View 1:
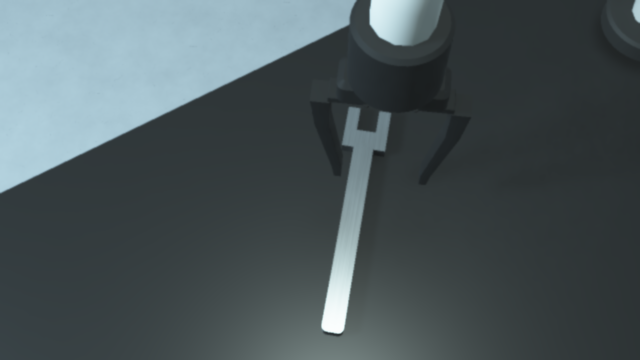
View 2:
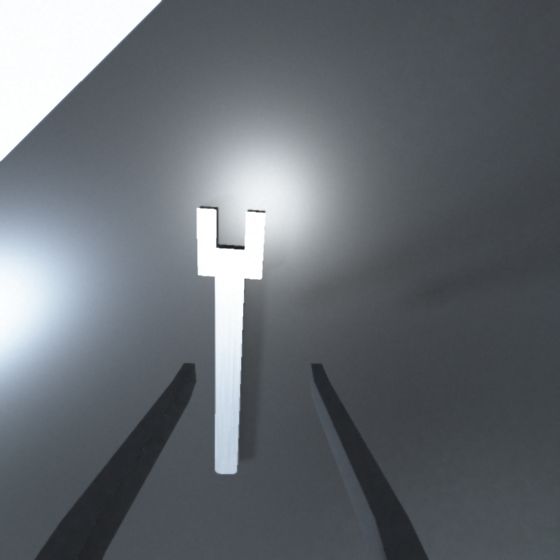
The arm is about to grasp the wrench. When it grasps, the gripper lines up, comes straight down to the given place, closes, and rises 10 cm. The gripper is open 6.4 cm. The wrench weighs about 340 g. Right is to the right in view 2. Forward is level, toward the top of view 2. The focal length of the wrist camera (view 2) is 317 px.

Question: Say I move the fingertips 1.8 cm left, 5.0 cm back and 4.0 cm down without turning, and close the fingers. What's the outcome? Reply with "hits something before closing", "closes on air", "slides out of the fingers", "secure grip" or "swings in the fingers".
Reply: secure grip

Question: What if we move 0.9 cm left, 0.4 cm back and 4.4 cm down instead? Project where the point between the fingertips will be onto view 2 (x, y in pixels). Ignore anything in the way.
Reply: (243, 337)

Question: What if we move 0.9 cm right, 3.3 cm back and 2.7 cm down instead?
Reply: (270, 388)

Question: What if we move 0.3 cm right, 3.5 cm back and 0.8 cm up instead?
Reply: (259, 431)

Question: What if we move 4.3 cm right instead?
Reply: (330, 371)
